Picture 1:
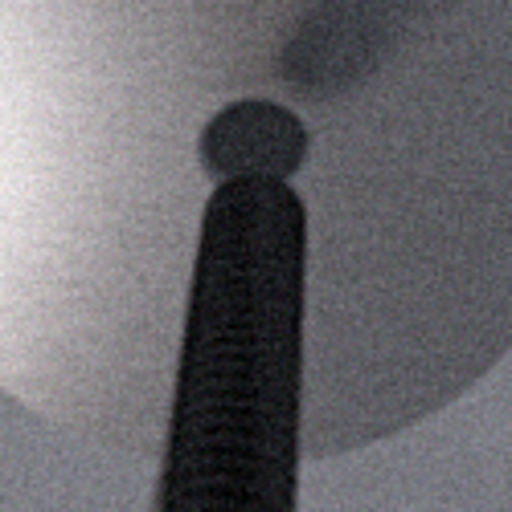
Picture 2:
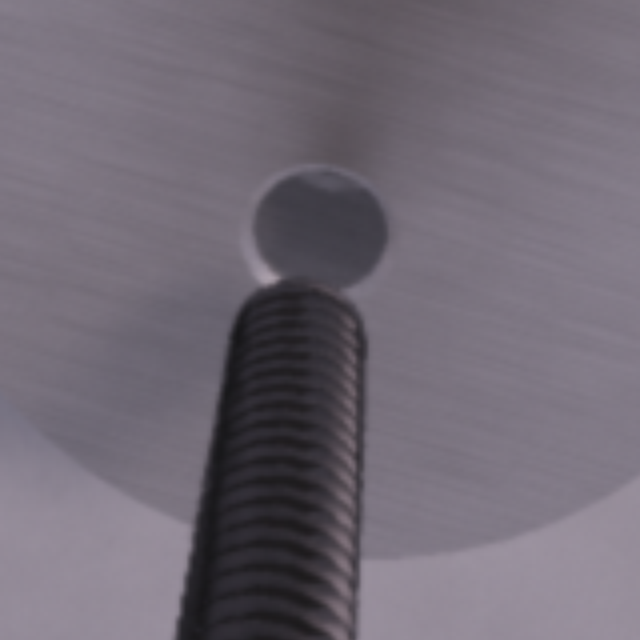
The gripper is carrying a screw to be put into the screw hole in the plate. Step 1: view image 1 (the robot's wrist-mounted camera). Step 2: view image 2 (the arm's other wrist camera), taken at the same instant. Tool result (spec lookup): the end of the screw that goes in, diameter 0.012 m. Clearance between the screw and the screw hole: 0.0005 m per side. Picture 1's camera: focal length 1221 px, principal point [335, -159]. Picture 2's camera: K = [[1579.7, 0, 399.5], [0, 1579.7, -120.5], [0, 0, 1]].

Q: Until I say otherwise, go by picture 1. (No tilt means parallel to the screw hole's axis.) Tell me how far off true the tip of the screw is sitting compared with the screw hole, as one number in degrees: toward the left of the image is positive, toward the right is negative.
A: -3°
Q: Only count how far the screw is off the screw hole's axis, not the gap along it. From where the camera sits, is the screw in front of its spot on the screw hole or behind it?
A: in front
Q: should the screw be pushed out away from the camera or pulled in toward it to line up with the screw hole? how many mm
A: pushed out away from the camera, 1.0 mm
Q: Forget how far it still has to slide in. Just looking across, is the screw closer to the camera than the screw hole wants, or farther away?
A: closer
